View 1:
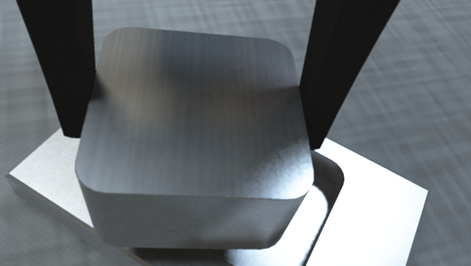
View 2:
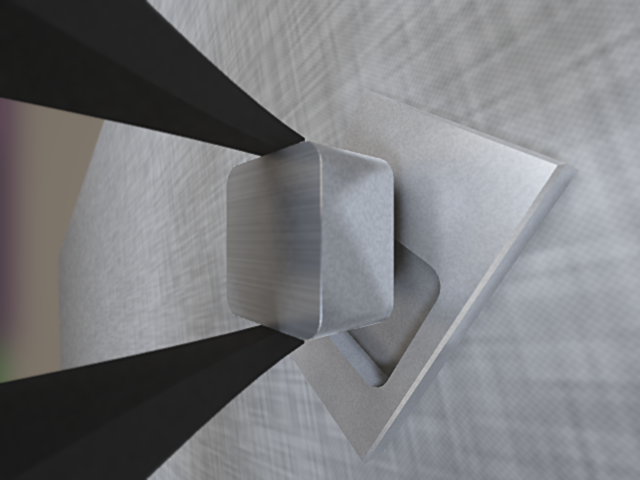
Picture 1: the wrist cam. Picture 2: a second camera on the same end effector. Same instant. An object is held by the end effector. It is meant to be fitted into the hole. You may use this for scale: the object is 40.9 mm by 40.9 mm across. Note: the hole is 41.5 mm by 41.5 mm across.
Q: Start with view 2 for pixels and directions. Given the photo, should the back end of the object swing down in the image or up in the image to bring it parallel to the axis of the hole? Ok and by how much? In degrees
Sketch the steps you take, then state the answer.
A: Leading end at [334, 240]
20 mm back along its center line: [275, 240]
If it were straight, that would be at [275, 240]
The difference has a component of 0.1 px down in the image
At about 4.08 px/mm, that's 0.1 / 4.08 = 0.0 mm
Its back end leans asin(0.0 / 20) = 0° that way
So: 0°
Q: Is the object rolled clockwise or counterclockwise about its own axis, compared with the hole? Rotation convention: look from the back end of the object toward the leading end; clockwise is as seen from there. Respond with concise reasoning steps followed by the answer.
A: Across its leading end, its midline runs from [334, 312] to [334, 168]
Matched to the hole, that would run from [310, 297] to [363, 173]
So it's rolled about 32° counterclockwise
So: counterclockwise
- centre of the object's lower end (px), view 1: [193, 165]
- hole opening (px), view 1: [252, 186]
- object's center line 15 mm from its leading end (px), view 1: [197, 127]
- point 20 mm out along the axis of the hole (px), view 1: [268, 143]
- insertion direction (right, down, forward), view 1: [-0.14, 0.59, 0.80]
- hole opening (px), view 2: [360, 293]
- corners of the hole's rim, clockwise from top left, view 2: [344, 201], [449, 279], [377, 396], [301, 303]
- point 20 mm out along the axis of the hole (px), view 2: [308, 301]
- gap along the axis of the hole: 10.1 mm
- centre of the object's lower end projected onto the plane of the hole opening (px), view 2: [358, 240]
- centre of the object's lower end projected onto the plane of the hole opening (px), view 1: [191, 186]
